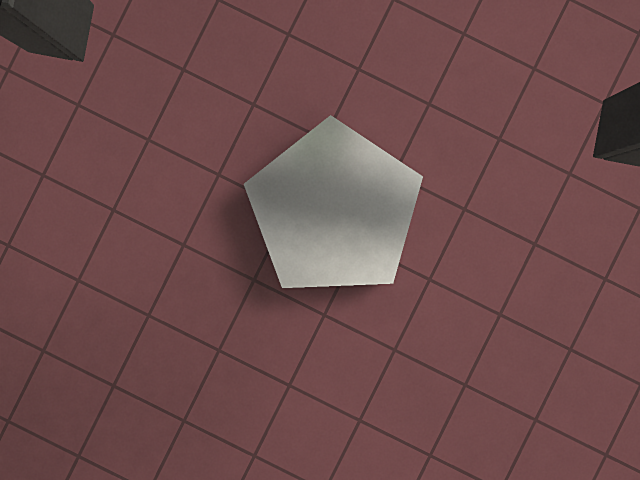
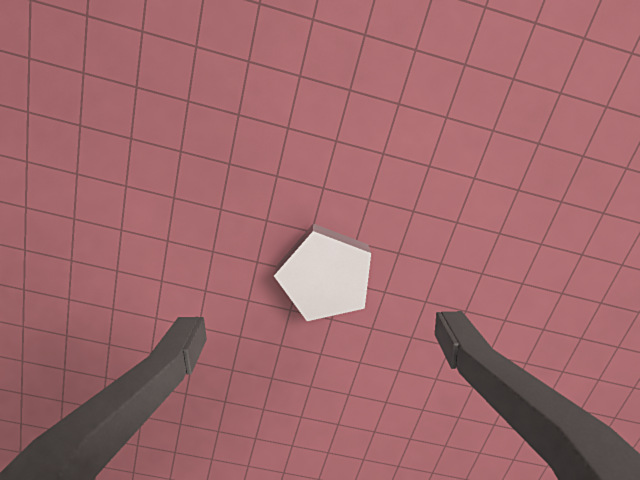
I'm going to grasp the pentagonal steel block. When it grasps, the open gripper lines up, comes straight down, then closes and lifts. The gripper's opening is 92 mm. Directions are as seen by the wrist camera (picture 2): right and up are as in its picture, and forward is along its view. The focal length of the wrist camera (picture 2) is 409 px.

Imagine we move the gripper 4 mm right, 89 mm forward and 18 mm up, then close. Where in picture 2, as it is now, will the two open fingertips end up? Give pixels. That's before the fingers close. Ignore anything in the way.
[251, 267] and [400, 264]

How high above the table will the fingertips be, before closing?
6 mm

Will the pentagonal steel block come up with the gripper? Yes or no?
Yes

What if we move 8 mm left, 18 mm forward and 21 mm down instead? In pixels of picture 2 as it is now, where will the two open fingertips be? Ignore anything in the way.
[198, 365] and [405, 361]

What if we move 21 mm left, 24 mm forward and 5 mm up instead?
[175, 305] and [375, 301]

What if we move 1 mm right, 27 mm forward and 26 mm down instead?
[223, 372] and [420, 367]

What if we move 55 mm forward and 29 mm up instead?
[234, 251] and [406, 248]

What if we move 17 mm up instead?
[206, 286] and [436, 282]

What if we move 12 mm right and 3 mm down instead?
[236, 335] and [465, 330]

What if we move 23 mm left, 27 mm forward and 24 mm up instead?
[173, 264] and [370, 260]

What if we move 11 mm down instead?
[205, 356] and [435, 351]
